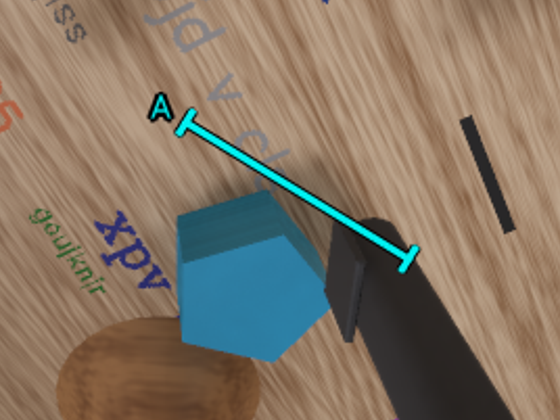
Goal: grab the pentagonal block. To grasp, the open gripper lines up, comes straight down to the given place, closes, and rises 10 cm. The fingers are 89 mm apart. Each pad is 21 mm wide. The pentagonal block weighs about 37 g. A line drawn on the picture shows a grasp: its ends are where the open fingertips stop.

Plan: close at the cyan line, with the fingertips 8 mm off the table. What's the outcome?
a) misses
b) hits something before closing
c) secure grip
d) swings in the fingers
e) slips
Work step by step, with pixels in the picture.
Open fingertips: (185, 122) and (408, 259)
Way in: clear.
The fingers overlap it by 17 mm from their tips.
They meet a corner or a slope.
That's too steep for friction to hold.
Answer: e
